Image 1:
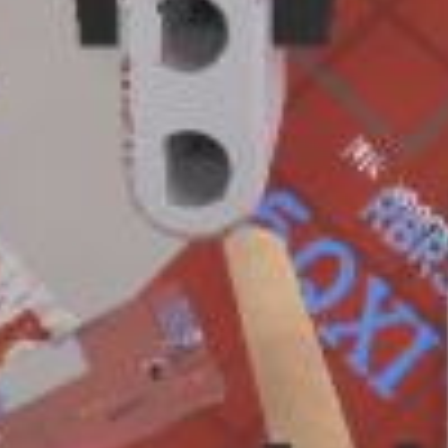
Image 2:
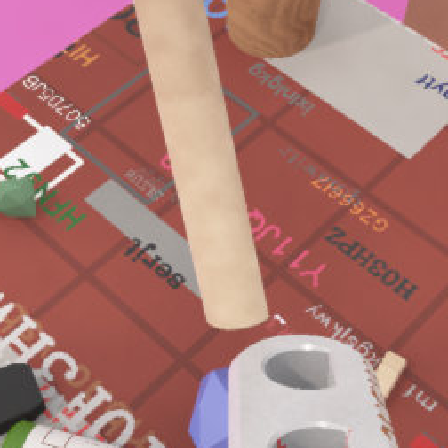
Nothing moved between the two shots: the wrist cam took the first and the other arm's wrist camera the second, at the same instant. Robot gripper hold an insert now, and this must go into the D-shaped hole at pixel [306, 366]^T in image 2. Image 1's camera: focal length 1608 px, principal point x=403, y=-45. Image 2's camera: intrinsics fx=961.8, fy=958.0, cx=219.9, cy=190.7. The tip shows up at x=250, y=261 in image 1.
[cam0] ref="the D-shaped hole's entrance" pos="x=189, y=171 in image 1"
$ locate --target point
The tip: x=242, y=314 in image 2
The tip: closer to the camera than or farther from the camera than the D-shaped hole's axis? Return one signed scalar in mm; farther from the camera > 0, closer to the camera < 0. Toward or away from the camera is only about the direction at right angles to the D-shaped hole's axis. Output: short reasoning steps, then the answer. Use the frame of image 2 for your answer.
Image 2: tip at x=242, y=314, D-shaped hole at x=306, y=366
Image 1: tip at x=250, y=261, D-shaped hole at x=189, y=171
Let g be the gap along the axis, d the offset away from image 2's camera, and s the offset to the right in image 2
s ≈ -7.7 mm
In image 2 it looks 6.0 mm out along the axis: 0.88 g + 0.48 d + 0.02 s = 6.0
In image 1 it looks 7.4 mm out along the axis: 0.35 g + 0.89 d + 0.29 s = 7.4
Solving: g = 1.4 mm, d = 10.3 mm
Answer: 10.3
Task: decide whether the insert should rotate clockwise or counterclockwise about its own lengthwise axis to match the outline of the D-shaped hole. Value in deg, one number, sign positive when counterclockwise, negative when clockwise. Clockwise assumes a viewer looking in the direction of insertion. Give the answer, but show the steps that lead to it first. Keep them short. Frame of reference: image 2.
Across its tip, its midline runs from x=215, y=322 to x=268, y=306
Matched to the D-shaped hole, that would run from x=214, y=319 to x=269, y=309
So it's rolled about 14° counterclockwise
Answer: -14
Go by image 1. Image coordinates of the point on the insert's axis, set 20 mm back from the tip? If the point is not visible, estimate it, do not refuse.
x=271, y=334
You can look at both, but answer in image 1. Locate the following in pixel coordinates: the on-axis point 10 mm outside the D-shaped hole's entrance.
x=178, y=201
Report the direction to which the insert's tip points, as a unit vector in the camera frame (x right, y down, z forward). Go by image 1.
[-0.20, -0.21, 0.96]
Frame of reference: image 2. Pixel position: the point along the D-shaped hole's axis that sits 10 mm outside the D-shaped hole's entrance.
x=308, y=285
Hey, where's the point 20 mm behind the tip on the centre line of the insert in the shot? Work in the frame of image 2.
x=209, y=162
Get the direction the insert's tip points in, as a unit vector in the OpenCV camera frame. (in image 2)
[0.20, 0.93, 0.30]
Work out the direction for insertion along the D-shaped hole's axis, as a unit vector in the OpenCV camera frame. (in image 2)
[0.01, 0.95, 0.32]
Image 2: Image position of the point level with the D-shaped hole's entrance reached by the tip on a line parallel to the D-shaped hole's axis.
x=242, y=324
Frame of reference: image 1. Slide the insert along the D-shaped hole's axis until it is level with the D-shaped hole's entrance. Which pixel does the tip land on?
x=251, y=256
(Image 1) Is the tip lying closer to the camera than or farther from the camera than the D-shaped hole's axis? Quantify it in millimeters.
8.1 mm farther
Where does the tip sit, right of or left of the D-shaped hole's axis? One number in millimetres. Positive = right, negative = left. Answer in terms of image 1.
9.9
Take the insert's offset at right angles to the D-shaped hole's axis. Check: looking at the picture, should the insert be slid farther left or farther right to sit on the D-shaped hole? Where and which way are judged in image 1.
Farther left
